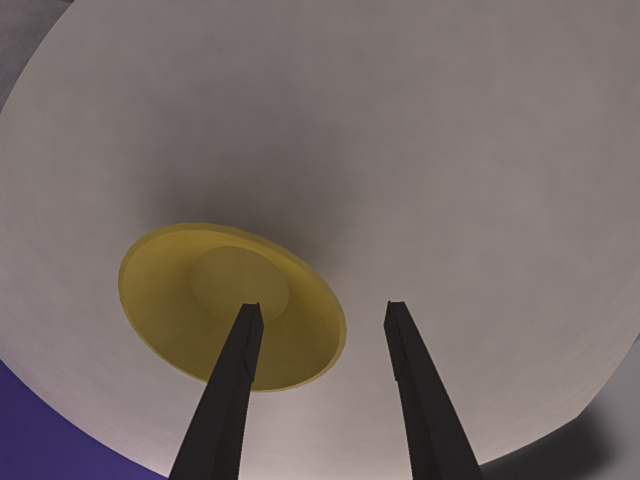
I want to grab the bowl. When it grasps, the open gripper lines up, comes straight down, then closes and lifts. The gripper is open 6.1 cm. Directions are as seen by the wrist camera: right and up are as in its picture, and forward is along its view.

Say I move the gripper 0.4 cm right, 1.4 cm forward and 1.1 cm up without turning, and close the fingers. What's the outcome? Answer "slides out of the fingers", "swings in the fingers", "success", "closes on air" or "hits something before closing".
swings in the fingers

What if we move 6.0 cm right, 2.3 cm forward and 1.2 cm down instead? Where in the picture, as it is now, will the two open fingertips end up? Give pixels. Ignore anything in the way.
(373, 324) and (465, 316)

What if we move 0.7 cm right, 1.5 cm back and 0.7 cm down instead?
(270, 338) and (406, 335)

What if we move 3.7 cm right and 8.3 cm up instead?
(337, 147) and (451, 152)

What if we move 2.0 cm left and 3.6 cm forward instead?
(242, 298) and (340, 299)

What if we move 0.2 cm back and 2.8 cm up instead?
(259, 259) and (388, 257)

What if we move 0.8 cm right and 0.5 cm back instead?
(276, 318) and (404, 315)

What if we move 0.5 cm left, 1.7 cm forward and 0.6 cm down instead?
(259, 316) and (368, 315)

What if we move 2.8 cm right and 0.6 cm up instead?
(319, 303) and (438, 298)
